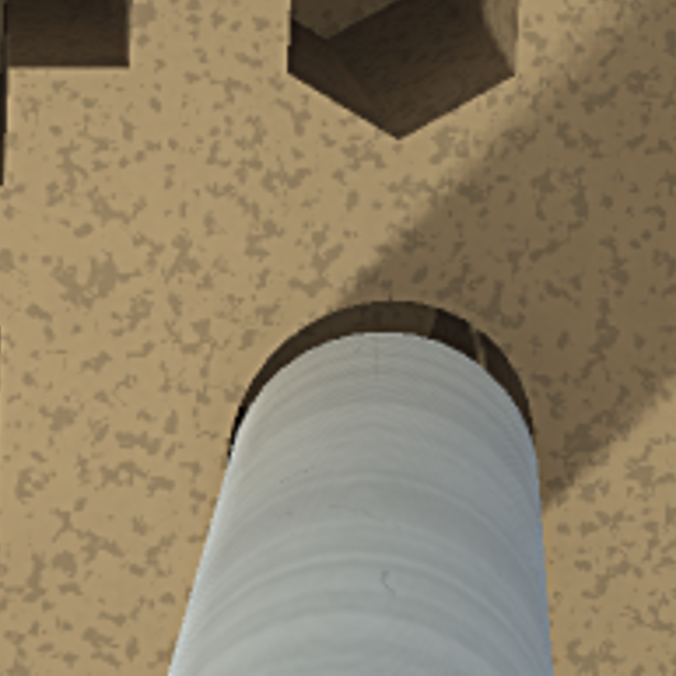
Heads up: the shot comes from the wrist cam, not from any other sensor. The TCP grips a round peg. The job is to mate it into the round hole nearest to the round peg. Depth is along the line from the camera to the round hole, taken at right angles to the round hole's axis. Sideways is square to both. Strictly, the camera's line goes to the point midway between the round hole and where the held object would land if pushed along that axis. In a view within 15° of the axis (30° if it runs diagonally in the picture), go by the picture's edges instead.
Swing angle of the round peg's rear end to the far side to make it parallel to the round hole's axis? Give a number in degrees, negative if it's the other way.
+5
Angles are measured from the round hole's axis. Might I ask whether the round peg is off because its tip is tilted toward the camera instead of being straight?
No
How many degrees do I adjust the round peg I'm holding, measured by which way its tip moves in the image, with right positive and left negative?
-10°
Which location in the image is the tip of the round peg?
x=383, y=486
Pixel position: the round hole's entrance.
x=382, y=454
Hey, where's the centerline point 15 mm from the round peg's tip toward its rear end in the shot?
x=374, y=573
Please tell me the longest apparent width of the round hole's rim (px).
317 px
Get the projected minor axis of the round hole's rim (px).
293 px
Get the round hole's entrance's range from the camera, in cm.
18.0 cm
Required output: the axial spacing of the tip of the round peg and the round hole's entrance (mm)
3.8 mm
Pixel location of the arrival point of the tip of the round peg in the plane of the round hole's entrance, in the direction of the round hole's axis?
x=374, y=466
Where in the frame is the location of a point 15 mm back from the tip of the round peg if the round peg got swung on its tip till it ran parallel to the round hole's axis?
x=421, y=575
